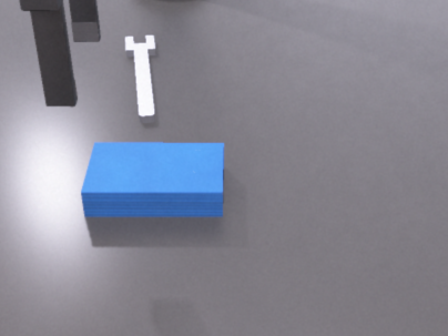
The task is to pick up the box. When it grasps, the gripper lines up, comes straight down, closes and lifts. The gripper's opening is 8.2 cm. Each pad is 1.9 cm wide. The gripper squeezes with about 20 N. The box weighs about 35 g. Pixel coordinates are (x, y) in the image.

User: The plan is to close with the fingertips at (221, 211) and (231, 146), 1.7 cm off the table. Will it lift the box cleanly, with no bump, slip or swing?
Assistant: Yes
